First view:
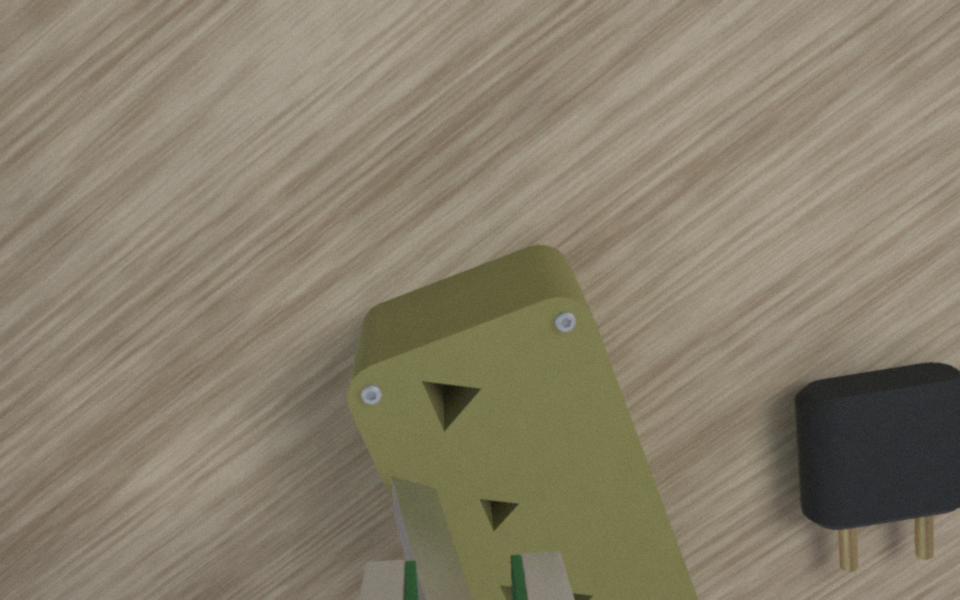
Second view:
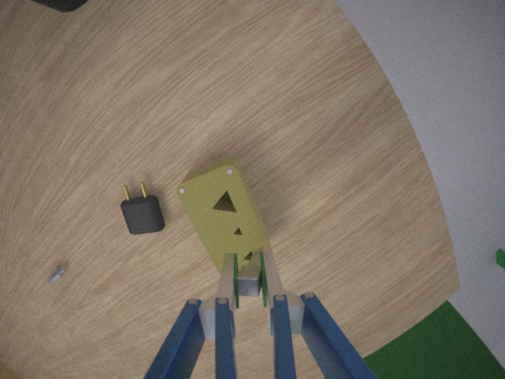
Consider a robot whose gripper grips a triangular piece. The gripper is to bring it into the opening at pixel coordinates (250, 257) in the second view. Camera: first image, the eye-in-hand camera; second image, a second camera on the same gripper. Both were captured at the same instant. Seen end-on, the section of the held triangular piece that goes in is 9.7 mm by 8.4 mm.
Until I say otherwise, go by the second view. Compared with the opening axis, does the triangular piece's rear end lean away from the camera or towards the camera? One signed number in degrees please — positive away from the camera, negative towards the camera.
-12
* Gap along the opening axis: 11.8 mm
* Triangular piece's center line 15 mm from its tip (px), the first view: (422, 546)
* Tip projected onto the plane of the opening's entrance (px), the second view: (259, 243)
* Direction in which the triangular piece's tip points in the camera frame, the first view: [-0.25, -0.48, 0.84]
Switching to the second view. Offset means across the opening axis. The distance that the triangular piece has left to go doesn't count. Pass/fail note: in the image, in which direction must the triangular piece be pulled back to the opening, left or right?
Left
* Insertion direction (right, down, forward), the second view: [-0.04, -0.32, 0.95]
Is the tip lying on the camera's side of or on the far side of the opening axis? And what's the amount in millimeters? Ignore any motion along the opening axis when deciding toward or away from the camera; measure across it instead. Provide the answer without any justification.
13.1 mm to the camera's side
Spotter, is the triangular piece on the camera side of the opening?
Yes
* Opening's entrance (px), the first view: (449, 400)
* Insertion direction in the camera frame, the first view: [-0.04, -0.32, 0.95]
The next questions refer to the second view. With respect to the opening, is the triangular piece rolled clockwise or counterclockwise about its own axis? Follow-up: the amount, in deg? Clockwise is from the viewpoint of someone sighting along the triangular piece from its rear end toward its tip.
19 degrees clockwise
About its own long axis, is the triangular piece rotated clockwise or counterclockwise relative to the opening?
Clockwise
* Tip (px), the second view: (260, 250)
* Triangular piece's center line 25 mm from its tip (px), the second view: (256, 263)
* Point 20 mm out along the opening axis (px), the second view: (250, 270)
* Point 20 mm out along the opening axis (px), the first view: (450, 446)
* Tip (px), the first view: (407, 493)
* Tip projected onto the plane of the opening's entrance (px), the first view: (408, 464)
